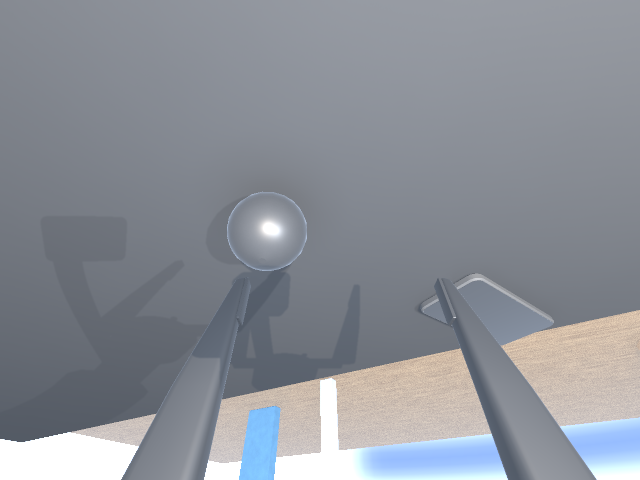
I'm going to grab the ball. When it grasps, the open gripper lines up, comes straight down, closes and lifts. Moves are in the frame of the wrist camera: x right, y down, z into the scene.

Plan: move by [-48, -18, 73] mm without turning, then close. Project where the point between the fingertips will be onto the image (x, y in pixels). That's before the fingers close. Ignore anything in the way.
[263, 238]

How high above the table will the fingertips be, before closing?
32 mm

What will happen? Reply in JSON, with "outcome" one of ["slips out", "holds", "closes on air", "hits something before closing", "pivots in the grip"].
{"outcome": "holds"}

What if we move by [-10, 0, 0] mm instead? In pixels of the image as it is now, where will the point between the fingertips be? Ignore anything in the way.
[319, 281]

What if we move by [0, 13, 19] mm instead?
[339, 302]

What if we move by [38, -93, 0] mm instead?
[432, 59]

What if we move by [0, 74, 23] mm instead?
[339, 423]

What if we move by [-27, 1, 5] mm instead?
[280, 281]

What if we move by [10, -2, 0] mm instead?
[367, 276]

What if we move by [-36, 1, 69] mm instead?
[280, 267]

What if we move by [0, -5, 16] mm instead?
[340, 265]
